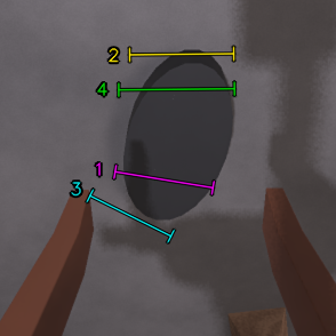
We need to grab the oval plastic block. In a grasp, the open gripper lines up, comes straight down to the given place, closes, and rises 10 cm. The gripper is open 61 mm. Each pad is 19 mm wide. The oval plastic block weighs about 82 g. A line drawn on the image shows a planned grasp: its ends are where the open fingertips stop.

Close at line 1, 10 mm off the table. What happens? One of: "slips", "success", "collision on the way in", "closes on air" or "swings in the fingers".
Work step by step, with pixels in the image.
Open fingertips: (115, 171) and (212, 187)
Way in: clear.
The fingers overlap it by 8 mm from their tips.
Width at the pads: 53 mm
Once gripped, the pads press on it about 10° from head-on.
Weight: about 82 g
Center of mass: (176, 139), 29 mm horizontally from the middle of where it's gripped
The pads can hold that.
Answer: success
